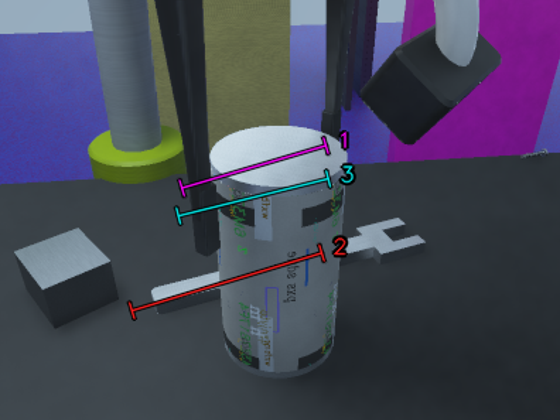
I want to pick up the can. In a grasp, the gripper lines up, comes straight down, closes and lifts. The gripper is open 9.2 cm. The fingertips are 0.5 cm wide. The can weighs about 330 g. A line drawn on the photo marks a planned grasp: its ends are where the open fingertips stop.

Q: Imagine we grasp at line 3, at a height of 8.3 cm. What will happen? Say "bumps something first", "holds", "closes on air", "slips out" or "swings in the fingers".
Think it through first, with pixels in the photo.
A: Open fingertips: [178, 215] and [328, 178]
Way in: clear.
The fingers overlap it by 3.9 cm from their tips.
They meet a corner or a slope.
That's too steep for friction to hold.
Answer: slips out
